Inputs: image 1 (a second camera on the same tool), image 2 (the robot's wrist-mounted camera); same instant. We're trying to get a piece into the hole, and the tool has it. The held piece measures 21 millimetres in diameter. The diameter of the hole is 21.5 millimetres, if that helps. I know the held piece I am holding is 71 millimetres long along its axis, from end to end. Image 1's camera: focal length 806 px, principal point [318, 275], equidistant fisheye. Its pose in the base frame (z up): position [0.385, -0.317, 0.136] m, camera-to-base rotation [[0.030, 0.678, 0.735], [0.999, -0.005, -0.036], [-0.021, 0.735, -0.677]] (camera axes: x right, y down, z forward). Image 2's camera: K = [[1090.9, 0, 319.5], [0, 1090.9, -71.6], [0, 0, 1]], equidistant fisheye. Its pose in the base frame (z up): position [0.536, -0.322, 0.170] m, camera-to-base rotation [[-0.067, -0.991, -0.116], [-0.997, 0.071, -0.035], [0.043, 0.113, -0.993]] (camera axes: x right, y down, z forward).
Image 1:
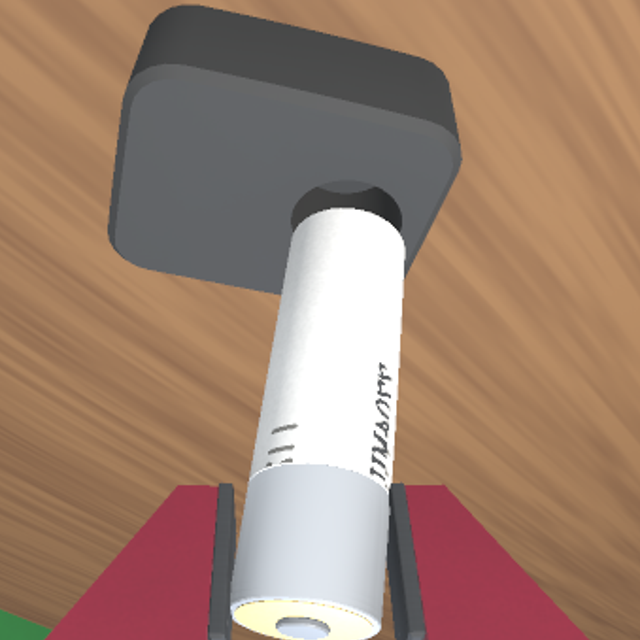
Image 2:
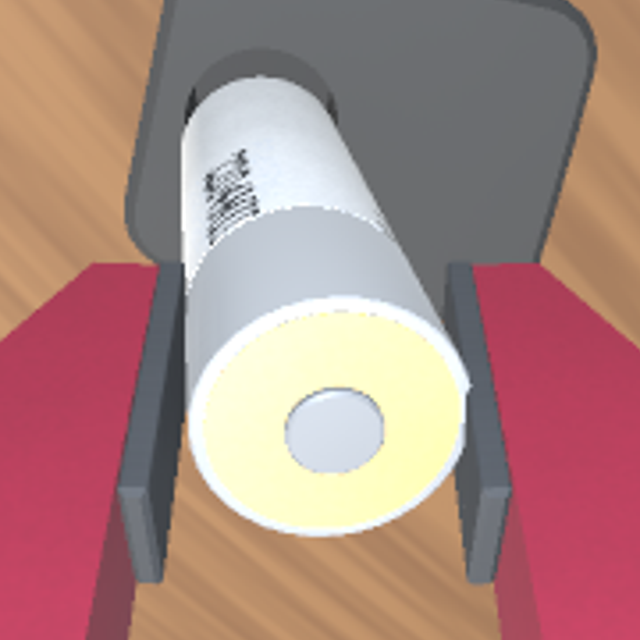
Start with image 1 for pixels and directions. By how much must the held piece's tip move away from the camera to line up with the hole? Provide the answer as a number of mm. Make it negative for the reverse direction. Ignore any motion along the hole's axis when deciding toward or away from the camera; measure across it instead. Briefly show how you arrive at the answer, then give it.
Image 1: leading end at [348, 248], hole at [346, 222]
Image 2: leading end at [259, 153], hole at [261, 122]
Let g be the gap along the axis, d the offset away from image 1's camera, and s the offset to the right in image 1
s ≈ 0.2 mm
In image 1 it looks 4.7 mm out along the axis: 0.69 g + 0.72 d = 4.7
In image 2 it looks 4.0 mm out along the axis: 0.29 g - 0.95 d + 0.1 s = 4.0
Solving: g = 8.5 mm, d = -1.6 mm
=> 1.6
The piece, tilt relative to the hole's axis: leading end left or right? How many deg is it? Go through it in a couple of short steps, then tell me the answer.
Leading end at [348, 248]
50 mm back along its center line: [319, 495]
If it were straight, that would be at [348, 493]
The difference has a component of 29.6 px left
At about 6.85 px/mm, that's 29.6 / 6.85 = 4.3 mm
Its rear end leans asin(4.3 / 50) = 5° that way, so its leading end points right
=> right, 5°
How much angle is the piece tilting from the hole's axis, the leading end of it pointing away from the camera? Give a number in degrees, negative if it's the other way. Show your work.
If it were straight, the piece would be seen about 45° from end-on
It's seen about 47° from end-on
Its rear end leans 47 - 45 = 2° away from the camera, so its leading end points toward the camera
=> -2
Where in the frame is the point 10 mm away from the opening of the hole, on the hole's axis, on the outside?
[346, 259]
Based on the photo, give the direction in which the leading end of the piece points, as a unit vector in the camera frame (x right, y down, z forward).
[0.11, -0.74, 0.66]
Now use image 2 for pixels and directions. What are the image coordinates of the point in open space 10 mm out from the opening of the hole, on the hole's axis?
[260, 144]
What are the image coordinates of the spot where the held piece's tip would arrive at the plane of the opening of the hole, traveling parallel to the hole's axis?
[260, 134]
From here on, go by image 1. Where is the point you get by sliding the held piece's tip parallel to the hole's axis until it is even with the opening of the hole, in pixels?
[347, 216]
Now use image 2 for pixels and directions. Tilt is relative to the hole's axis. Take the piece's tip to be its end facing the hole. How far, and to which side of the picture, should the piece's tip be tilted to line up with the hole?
5° to the right
